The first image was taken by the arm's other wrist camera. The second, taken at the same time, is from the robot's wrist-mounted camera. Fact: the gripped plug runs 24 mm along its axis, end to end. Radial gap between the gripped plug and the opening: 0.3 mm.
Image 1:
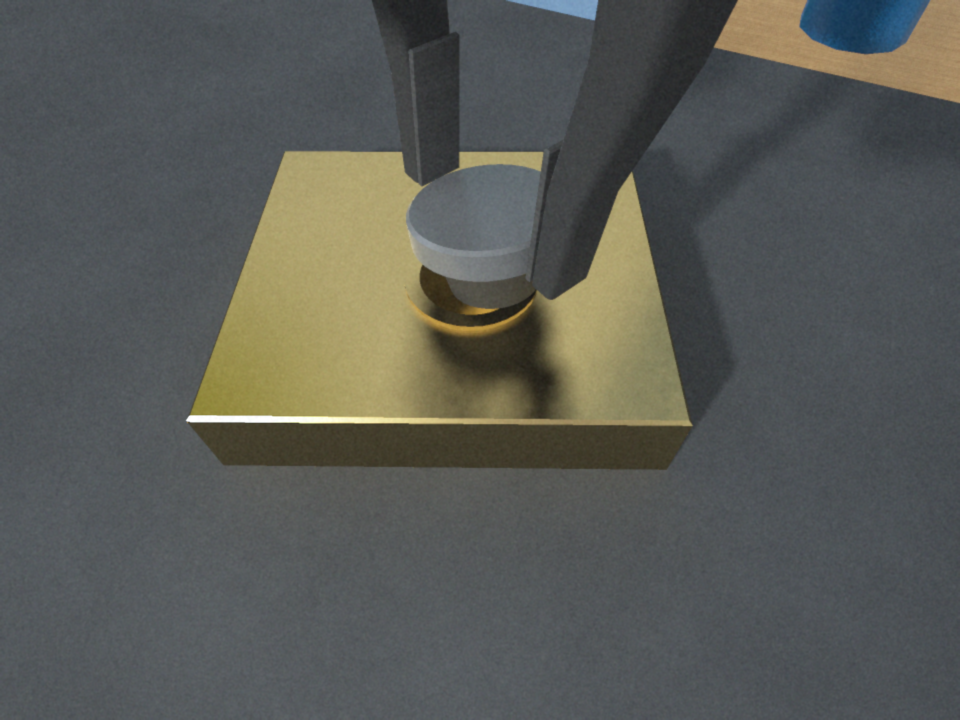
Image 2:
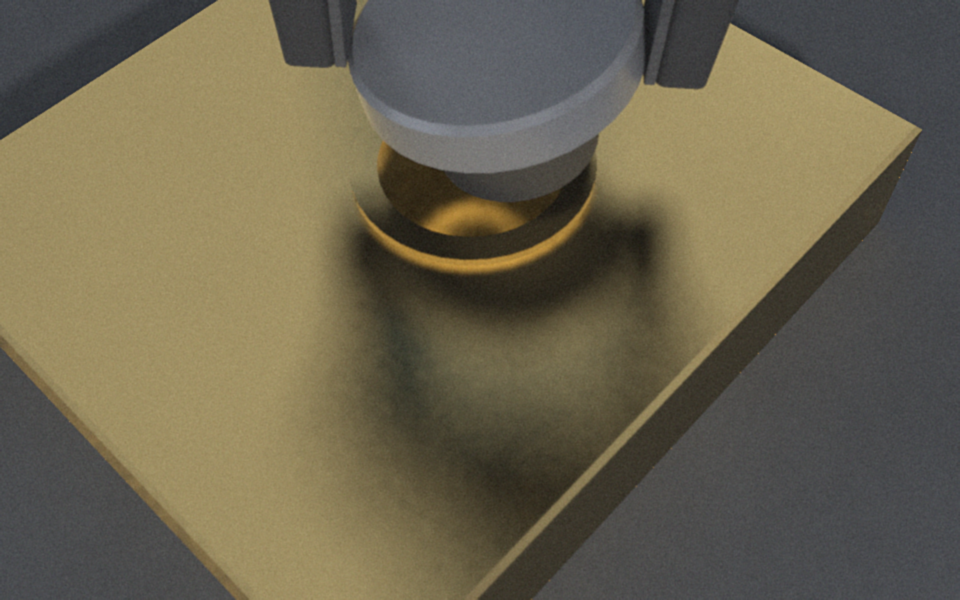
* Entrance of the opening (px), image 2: (472, 159)
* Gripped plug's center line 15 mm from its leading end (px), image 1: (489, 233)
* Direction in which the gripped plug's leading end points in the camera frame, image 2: [0.19, 0.56, 0.81]
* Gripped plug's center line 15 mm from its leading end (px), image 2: (501, 66)
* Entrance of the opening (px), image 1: (471, 274)
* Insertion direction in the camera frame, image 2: [0.03, 0.55, 0.83]
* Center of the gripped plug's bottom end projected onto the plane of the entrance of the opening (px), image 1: (494, 284)
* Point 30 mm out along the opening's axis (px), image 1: (469, 186)
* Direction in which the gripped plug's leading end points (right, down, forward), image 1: [0.10, 0.68, 0.72]

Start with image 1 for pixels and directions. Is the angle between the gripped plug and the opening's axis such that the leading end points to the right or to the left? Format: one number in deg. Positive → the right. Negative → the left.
5

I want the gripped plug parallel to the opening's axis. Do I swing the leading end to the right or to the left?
Left
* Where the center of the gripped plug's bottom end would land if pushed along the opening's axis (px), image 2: (517, 148)
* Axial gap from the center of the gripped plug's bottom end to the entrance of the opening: 2.1 mm
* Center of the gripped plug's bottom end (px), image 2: (517, 138)

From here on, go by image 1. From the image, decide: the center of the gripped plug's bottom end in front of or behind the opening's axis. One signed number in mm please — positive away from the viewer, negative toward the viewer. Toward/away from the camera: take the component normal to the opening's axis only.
-3.7

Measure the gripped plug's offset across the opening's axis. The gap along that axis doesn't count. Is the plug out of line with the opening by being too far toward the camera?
Yes
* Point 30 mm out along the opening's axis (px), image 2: (464, 6)

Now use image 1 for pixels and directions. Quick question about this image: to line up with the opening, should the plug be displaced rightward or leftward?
It should be displaced leftward.

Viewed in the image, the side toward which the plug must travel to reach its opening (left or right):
Left
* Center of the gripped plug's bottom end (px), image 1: (494, 278)

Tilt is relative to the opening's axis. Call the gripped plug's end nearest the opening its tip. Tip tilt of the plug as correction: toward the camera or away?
As correction, the tip should be tilted 7° away from the camera.

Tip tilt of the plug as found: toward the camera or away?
As found, the tip is tilted 7° toward the camera.

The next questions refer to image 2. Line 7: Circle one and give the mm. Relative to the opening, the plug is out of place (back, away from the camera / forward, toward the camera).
Back, away from the camera, 2.1 mm

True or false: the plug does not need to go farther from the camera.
True

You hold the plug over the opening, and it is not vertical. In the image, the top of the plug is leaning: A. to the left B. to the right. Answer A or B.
A

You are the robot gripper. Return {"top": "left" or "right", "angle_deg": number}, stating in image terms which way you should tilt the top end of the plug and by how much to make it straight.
{"top": "right", "angle_deg": 9}
